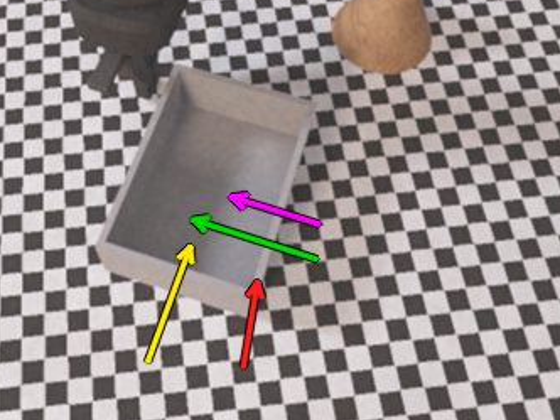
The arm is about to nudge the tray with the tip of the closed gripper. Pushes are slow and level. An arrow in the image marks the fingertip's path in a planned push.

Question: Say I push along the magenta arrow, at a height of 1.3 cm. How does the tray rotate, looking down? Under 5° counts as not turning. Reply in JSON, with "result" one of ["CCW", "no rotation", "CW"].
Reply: {"result": "no rotation"}

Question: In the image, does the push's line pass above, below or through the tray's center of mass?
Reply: Through it

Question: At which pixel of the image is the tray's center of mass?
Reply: [211, 189]

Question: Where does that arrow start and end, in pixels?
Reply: From [319, 224] to [231, 197]
